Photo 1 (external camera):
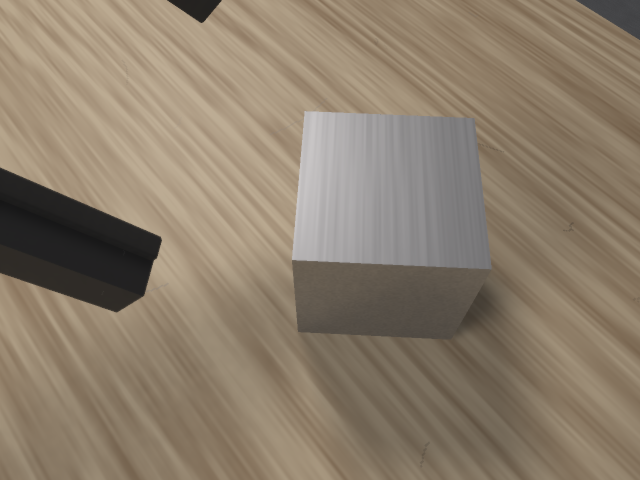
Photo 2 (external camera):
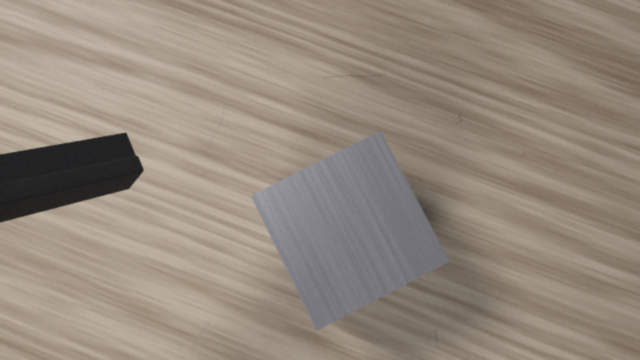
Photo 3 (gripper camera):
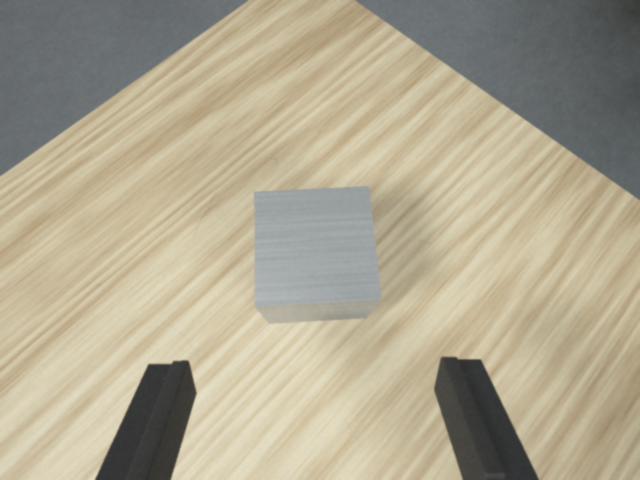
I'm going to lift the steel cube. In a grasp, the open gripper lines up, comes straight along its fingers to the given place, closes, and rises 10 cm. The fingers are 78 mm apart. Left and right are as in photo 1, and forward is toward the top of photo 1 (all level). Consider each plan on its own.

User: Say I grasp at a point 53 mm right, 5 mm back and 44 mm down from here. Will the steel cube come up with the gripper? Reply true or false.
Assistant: true

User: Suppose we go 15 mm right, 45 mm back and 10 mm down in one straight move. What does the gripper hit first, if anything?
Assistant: Nothing

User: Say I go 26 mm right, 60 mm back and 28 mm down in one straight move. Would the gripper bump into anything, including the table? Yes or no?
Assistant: Yes

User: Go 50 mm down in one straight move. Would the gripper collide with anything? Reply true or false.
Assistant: false

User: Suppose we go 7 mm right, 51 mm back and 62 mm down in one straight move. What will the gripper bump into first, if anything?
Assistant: Nothing
